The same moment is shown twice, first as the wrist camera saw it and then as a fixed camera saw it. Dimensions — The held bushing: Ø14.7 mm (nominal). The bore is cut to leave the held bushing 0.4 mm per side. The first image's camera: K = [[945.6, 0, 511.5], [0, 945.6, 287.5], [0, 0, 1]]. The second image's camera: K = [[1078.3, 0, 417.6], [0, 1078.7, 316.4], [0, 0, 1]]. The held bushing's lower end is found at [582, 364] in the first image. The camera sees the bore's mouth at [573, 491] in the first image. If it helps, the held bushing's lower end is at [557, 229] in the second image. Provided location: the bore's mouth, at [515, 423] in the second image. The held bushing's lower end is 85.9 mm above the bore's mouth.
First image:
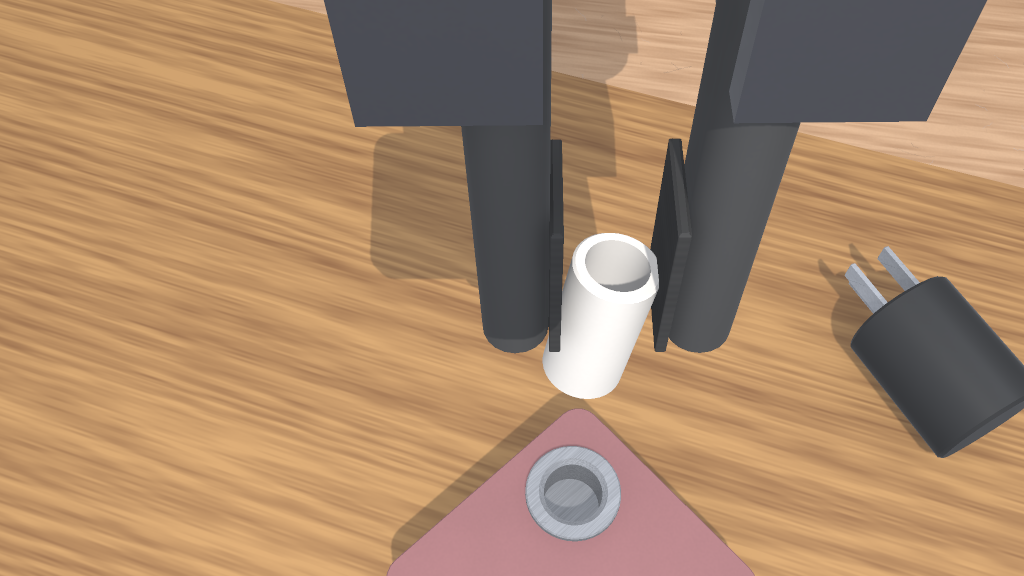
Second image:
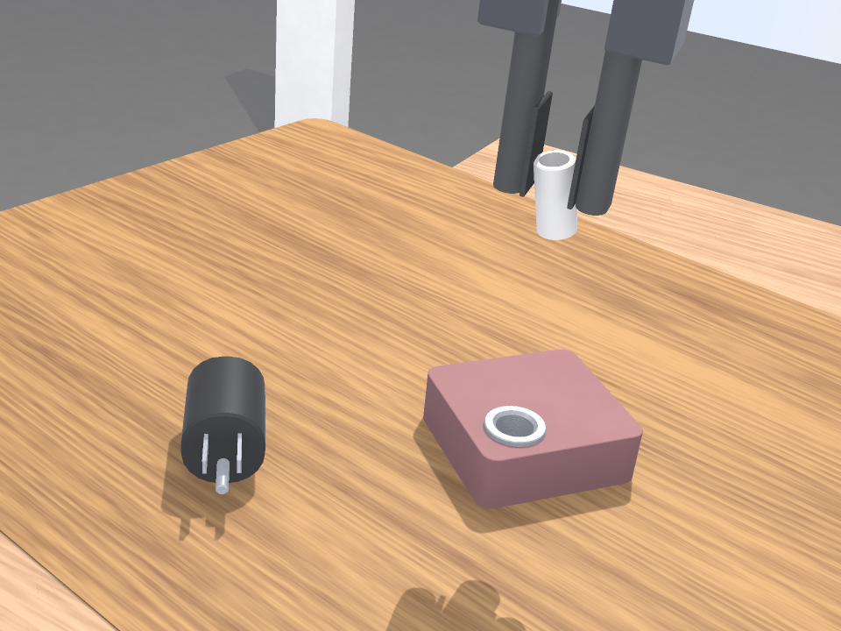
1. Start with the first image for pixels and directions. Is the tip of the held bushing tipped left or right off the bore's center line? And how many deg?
Left, 6 deg
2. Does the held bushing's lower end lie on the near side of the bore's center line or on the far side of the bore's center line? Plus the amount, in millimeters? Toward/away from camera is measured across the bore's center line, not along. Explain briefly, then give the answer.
The first image: tip at [582, 364], bore at [573, 491]
The second image: tip at [557, 229], bore at [515, 423]
Let g be the gap along the axis, d the offset away from the first image's camera, and s the offset to the right in the first image
s ≈ -2.8 mm
In the first image it looks 22.5 mm out along the axis: 0.3 g + 0.95 d + 0.02 s = 22.5
In the second image it looks 71.7 mm out along the axis: 0.82 g - 0.53 d + 0.22 s = 71.7
Solving: g = 86.0 mm, d = -3.4 mm
Answer: Near side, 3.4 mm
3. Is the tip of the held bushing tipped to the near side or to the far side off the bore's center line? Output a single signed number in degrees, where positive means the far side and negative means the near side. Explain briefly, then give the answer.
Tip at [582, 364]
20 mm back along its center line: [606, 297]
If it were straight, that would be at [590, 313]
The difference has a component of 19.5 px to the far side
At about 5.32 px/mm, that's 19.5 / 5.32 = 3.7 mm
Its upper end leans asin(3.7 / 20) = 11° that way, so its tip points to the near side
Answer: -11
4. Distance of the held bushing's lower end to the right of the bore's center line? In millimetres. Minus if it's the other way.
-2.8
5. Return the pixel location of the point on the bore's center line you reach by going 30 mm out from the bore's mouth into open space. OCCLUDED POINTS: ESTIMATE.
[580, 452]
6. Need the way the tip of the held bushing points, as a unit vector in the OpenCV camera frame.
[-0.14, 0.62, 0.77]
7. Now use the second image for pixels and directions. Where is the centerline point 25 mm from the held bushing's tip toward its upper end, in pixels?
[554, 168]
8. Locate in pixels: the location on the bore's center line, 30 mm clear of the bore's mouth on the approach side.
[525, 360]
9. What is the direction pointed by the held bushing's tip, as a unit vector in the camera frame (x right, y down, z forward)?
[0.11, 0.81, 0.58]
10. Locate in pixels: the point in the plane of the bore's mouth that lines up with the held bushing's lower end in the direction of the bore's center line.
[525, 421]
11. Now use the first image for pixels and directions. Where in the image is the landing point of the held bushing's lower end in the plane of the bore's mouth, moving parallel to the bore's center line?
[560, 502]
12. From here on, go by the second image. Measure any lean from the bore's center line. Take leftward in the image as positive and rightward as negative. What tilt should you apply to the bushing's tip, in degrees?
10°
